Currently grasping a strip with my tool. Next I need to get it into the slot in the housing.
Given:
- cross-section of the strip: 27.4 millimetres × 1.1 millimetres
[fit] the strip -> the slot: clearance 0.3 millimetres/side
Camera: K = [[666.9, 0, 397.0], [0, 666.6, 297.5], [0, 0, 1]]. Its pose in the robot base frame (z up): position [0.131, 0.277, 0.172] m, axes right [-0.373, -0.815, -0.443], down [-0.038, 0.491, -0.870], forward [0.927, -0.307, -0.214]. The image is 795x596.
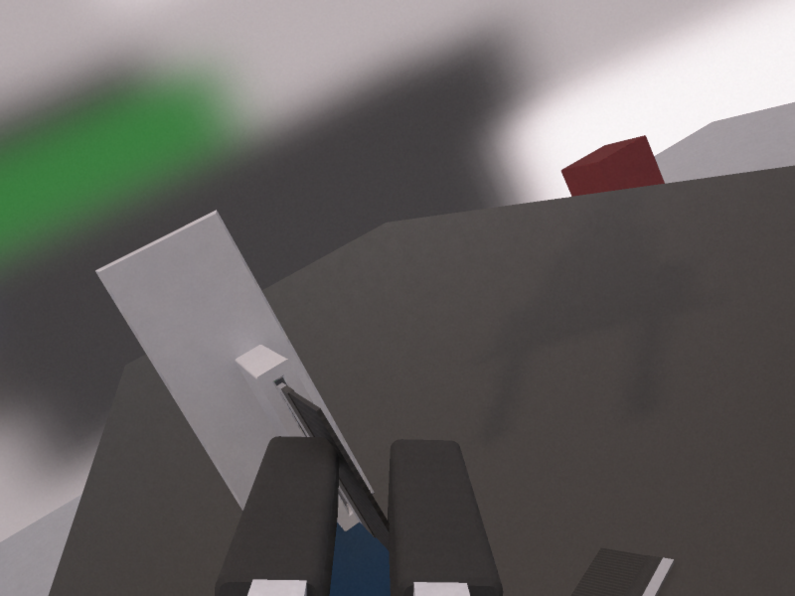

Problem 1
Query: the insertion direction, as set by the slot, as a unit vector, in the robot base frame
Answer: [1.00, 0.00, 0.00]
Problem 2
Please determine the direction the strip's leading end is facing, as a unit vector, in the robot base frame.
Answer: [1.00, -0.01, -0.06]
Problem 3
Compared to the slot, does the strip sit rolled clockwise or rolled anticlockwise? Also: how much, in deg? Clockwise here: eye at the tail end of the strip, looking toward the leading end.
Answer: Anticlockwise, 1°
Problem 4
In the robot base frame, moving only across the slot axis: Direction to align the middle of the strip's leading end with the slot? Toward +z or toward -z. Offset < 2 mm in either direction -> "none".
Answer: none
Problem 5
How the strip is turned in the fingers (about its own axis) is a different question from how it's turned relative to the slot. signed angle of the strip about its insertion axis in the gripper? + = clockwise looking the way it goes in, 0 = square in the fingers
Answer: -33°
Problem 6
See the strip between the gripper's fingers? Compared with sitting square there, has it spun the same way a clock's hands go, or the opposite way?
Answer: It has spun the opposite way to a clock's hands, by 33°.
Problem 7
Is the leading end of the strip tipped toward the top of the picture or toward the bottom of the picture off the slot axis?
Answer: Down
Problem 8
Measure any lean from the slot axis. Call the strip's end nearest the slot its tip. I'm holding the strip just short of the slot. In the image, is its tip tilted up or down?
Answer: Down
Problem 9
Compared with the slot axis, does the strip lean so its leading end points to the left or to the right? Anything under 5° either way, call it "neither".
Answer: neither
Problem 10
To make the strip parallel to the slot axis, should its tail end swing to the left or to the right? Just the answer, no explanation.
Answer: Right
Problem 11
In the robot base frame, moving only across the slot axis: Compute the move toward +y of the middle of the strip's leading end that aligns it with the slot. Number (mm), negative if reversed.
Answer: -0.3
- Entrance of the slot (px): (317, 447)
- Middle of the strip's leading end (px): (320, 452)
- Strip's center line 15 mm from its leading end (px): (343, 472)
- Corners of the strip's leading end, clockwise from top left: (276, 386), (282, 383), (362, 515), (357, 518)
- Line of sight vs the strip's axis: 18°
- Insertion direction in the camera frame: [-0.37, -0.04, 0.93]
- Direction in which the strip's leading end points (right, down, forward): [-0.33, 0.01, 0.94]
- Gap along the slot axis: 3.6 mm
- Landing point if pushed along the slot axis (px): (314, 446)
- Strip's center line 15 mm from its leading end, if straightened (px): (347, 477)
